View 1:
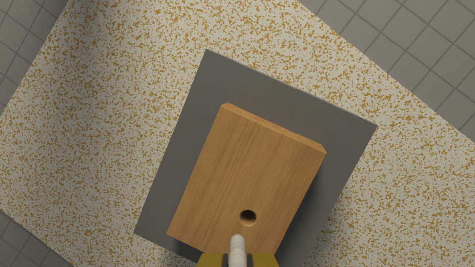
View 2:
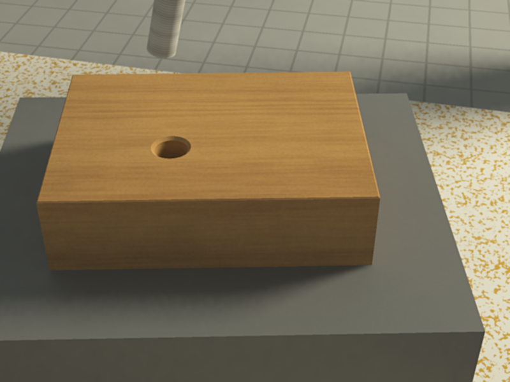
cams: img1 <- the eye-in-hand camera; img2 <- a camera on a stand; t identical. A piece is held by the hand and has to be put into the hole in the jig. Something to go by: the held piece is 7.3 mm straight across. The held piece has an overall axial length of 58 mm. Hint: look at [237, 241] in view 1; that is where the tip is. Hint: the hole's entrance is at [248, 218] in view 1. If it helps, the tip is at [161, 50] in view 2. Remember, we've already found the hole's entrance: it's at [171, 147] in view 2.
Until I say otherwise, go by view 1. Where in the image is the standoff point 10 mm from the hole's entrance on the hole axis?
[246, 226]

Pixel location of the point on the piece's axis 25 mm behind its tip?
[237, 262]

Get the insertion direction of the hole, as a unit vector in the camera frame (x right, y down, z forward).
[0.12, -0.17, 0.98]

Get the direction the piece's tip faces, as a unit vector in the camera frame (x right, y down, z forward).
[0.00, 0.00, 1.00]

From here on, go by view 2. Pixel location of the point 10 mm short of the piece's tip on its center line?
[167, 15]

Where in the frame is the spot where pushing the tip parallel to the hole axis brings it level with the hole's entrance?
[167, 141]

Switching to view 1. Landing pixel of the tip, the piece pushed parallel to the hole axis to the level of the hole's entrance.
[243, 217]

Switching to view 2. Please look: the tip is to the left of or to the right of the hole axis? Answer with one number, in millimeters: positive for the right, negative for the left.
-0.8

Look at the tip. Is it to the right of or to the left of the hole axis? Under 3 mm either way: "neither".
neither

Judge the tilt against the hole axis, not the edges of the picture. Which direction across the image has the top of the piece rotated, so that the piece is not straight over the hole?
Right

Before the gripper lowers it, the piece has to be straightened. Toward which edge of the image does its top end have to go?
Left

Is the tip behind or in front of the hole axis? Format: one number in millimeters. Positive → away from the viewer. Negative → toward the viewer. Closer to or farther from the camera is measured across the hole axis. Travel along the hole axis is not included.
2.7

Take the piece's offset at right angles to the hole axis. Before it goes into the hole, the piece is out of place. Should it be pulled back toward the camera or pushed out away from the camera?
Pulled back
